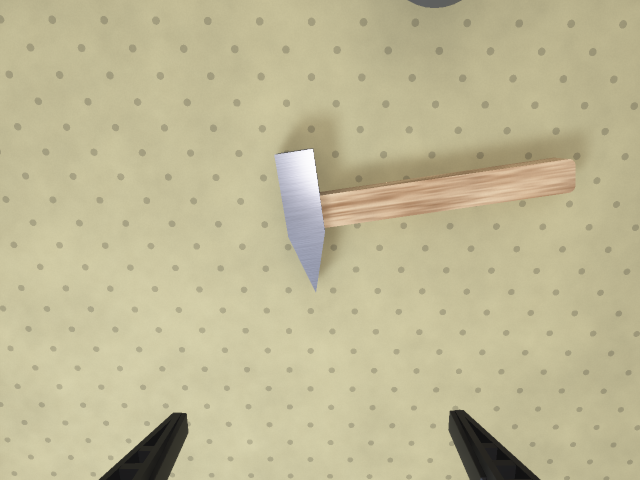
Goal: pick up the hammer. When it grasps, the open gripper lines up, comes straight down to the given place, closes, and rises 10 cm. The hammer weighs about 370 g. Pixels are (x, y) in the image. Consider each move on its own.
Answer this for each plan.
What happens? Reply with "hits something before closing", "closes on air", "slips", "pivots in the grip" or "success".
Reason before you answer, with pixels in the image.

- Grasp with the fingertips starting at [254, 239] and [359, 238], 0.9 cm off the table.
Way in: clear.
The fingers overlap it by 1.5 cm from their tips.
Width at the pads: 2.1 cm
Once gripped, the pads press on it about 15° from head-on.
Weight: about 370 g
Center of mass: [318, 206], 2.4 cm horizontally from the middle of where it's gripped
The pads can hold that.
Answer: success

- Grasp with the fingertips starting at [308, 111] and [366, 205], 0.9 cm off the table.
Way in: a finger hits the hammer at [364, 210].
Answer: hits something before closing

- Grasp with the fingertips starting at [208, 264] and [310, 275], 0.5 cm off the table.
Way in: a finger hits the hammer at [311, 280].
Answer: hits something before closing
